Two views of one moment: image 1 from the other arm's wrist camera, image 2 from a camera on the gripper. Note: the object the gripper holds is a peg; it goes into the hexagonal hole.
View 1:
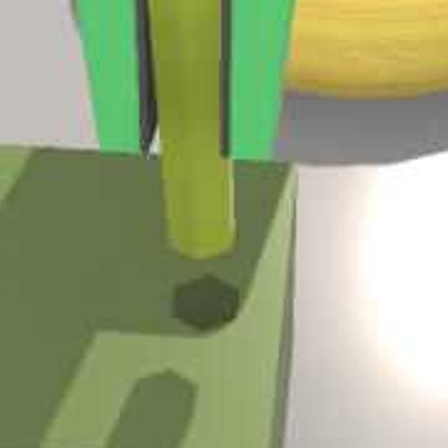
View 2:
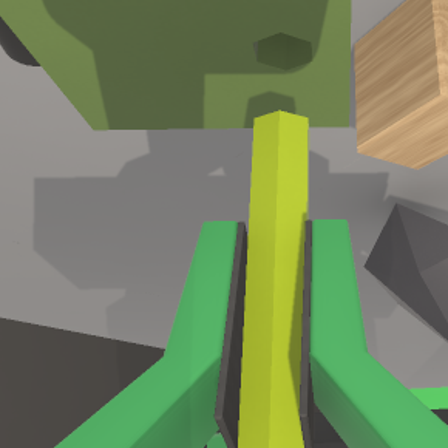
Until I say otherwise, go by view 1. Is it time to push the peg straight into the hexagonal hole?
Yes. It's lined up and straight, so guide it straight in.

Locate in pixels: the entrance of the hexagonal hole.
(205,302)

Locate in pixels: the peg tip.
(202,233)

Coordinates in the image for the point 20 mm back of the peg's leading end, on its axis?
(195,114)

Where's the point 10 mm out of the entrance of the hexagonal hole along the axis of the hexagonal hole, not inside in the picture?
(202,252)

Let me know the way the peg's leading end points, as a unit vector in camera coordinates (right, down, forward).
[-0.02, 0.57, 0.82]

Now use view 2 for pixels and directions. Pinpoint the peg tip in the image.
(282,125)

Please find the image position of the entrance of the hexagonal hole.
(283,52)

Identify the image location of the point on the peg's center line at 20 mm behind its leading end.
(278,251)

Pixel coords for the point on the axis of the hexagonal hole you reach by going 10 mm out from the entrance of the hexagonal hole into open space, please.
(282,106)

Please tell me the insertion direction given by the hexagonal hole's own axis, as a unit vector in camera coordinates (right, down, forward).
[-0.03, -0.92, 0.39]

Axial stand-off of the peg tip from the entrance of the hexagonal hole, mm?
13.4 mm

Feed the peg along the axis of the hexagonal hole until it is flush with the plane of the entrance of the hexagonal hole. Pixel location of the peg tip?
(284,51)

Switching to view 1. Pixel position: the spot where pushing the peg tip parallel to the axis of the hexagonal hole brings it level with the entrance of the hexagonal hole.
(206,301)
